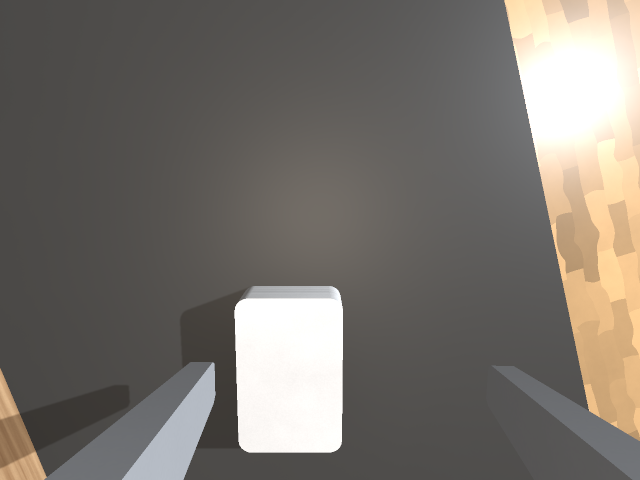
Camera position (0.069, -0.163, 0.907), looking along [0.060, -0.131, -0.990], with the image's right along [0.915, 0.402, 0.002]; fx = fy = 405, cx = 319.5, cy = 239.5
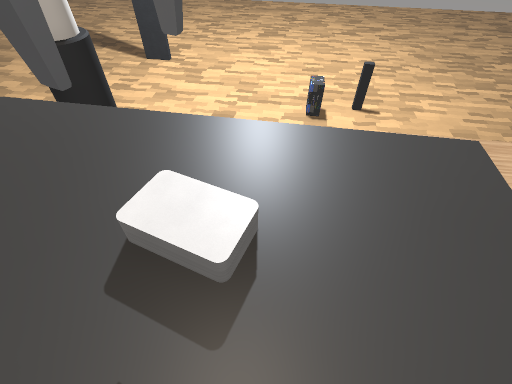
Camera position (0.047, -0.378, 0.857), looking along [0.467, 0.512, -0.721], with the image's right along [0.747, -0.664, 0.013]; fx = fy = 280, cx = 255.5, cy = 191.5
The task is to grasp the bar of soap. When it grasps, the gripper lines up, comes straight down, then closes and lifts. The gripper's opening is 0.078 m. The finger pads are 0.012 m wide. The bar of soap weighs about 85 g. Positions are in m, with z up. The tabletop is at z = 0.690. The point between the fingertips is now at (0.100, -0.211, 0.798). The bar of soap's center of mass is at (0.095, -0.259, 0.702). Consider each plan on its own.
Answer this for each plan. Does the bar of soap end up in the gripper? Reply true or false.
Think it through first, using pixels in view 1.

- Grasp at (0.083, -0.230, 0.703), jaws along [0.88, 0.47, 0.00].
Open fingertips: (216, 316) and (365, 305)
Their height above the table: 0.013 m
Way in: clear.
The fingers overlap it by 0.012 m from their tips.
Width at the pads: 0.053 m
Once gripped, the pads press on it head-on.
Weight: about 85 g
Center of mass: (291, 366), 0.031 m horizontally from the middle of where it's gripped
The pads can hold that.
Answer: true

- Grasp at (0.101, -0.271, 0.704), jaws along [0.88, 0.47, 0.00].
Open fingertips: (219, 397) and (365, 387)
Their height above the table: 0.014 m
Way in: clear.
The fingers overlap it by 0.010 m from their tips.
Width at the pads: 0.054 m
Once gripped, the pads press on it head-on.
Weight: about 85 g
Center of mass: (291, 366), 0.013 m horizontally from the middle of where it's gripped
The pads can hold that.
Answer: true

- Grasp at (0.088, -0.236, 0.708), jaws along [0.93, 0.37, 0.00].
Open fingertips: (218, 325) and (371, 330)
Their height above the table: 0.018 m
Way in: clear.
The fingers overlap it by 0.006 m from their tips.
Width at the pads: 0.052 m
Once gripped, the pads press on it head-on.
Weight: about 85 g
Center of mass: (291, 366), 0.024 m horizontally from the middle of where it's gripped
The pads can hold that.
Answer: true

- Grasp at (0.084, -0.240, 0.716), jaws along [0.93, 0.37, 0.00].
Open fingertips: (204, 335) and (362, 339)
Their height above the table: 0.026 m
Way in: clear.
Between the pads: nothing. They close 0.002 m short of it.
Answer: false

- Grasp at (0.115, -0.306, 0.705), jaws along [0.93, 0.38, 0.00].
Open fingertips: (220, 455) and (363, 458)
Their height above the table: 0.015 m
Way in: clear.
Between the pads: nothing. They close 0.003 m to the side of it.
Answer: false

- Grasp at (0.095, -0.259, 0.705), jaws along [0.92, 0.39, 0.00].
Open fingertips: (216, 368) and (365, 370)
Their height above the table: 0.015 m
Way in: clear.
The fingers overlap it by 0.009 m from their tips.
Width at the pads: 0.053 m
Once gripped, the pads press on it head-on.
Weight: about 85 g
Center of mass: (291, 366), 0.000 m horizontally from the middle of where it's gripped
The pads can hold that.
Answer: true

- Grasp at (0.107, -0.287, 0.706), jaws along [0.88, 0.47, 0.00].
Open fingertips: (218, 428) and (363, 418)
Their height above the table: 0.016 m
Way in: clear.
The fingers overlap it by 0.008 m from their tips.
Width at the pads: 0.053 m
Once gripped, the pads press on it head-on.
Weight: about 85 g
Center of mass: (291, 366), 0.030 m horizontally from the middle of where it's gripped
The pads can hold that.
Answer: true

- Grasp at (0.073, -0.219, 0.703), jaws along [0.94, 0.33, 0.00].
Open fingertips: (207, 278) and (358, 290)
Their height above the table: 0.013 m
Way in: clear.
The fingers overlap it by 0.011 m from their tips.
They only catch its edge, so the first finger pushes it aside.
Answer: false
